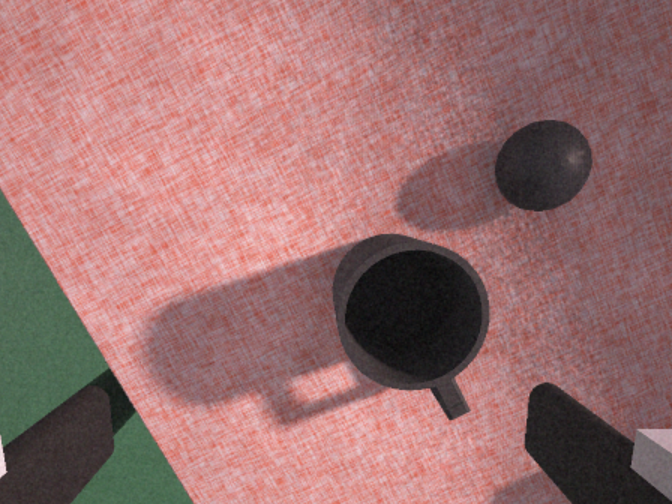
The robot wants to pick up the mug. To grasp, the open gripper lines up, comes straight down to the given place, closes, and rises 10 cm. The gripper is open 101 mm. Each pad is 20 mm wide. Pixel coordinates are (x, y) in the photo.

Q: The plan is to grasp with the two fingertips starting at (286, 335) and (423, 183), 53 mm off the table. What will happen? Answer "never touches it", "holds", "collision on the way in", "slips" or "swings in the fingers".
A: slips
